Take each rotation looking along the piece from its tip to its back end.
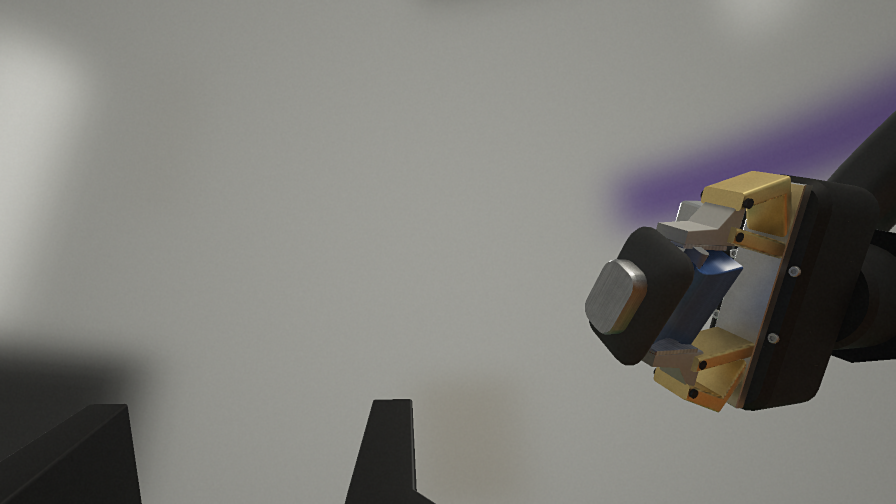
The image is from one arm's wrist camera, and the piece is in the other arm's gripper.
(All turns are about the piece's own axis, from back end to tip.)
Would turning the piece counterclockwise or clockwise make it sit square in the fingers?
Counterclockwise
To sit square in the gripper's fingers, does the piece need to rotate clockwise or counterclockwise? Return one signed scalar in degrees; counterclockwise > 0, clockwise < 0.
19
